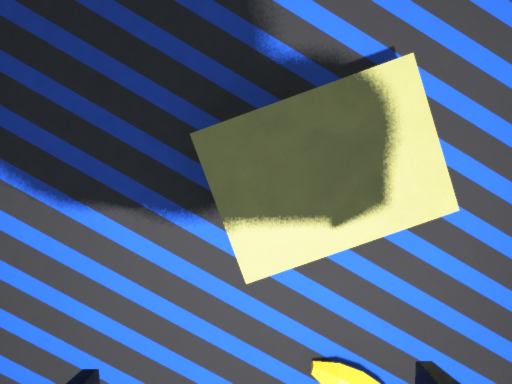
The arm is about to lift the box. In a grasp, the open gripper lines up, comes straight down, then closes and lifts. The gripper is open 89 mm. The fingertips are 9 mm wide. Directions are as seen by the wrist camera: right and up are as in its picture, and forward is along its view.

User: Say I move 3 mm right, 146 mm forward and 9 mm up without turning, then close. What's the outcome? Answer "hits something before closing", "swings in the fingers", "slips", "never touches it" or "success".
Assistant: slips

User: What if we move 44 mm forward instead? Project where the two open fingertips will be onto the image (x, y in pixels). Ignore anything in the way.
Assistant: (143, 327) and (371, 322)

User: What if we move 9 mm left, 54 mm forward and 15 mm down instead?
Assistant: (128, 356) and (342, 351)

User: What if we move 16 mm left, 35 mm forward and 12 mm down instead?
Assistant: (93, 368) and (334, 362)
